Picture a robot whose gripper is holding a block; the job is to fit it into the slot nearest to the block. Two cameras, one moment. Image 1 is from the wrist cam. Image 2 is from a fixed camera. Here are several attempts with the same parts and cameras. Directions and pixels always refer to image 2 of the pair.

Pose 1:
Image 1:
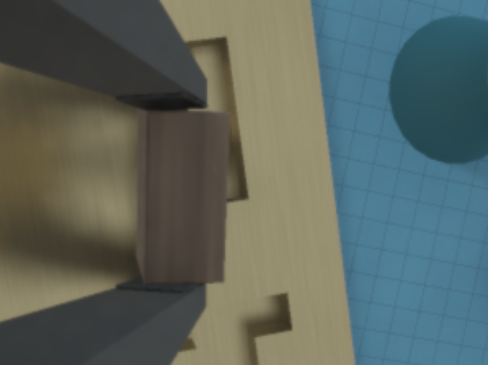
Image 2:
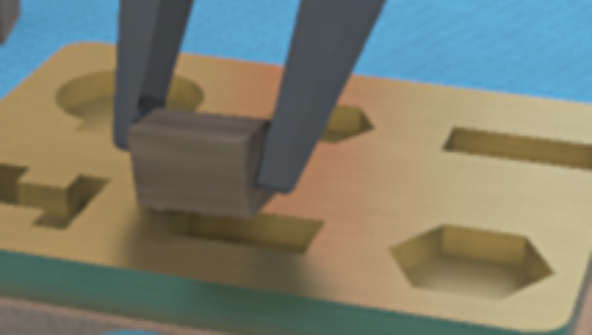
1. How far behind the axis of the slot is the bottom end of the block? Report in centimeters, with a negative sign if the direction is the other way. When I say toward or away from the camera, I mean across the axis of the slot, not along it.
1.23
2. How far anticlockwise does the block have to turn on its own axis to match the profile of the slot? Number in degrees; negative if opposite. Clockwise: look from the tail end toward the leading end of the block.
9
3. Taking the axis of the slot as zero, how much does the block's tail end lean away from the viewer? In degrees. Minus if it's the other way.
2

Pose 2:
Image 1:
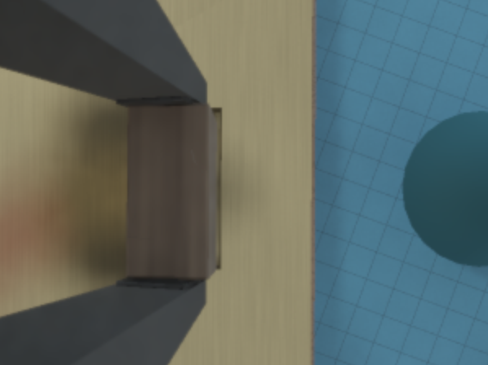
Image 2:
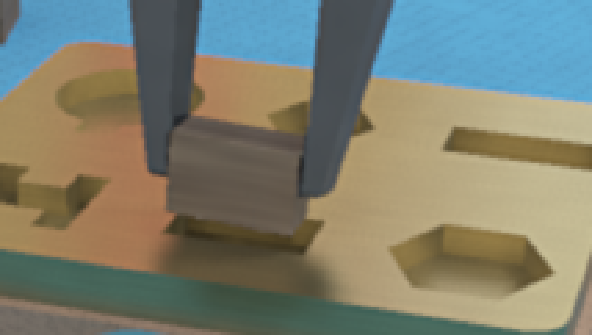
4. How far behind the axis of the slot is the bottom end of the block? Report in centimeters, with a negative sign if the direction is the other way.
-0.05
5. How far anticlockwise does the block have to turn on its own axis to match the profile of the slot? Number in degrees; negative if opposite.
0
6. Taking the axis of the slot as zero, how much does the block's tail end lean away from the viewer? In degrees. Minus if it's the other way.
5

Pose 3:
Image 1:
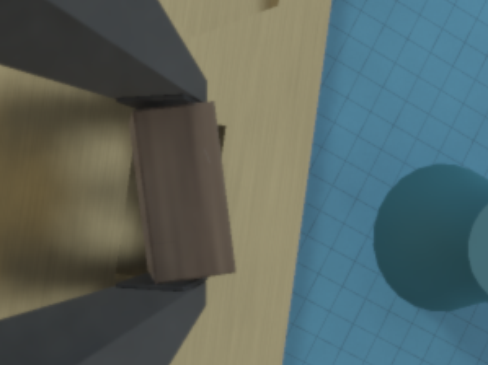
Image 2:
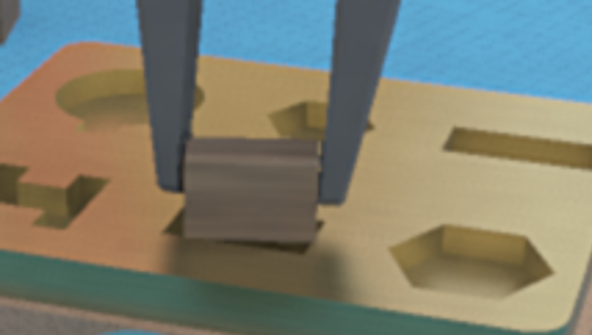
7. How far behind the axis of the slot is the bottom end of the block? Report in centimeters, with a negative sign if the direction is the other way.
-0.08
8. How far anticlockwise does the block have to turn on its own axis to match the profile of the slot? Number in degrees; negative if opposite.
-15
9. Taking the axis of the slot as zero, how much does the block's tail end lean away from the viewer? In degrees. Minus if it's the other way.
0
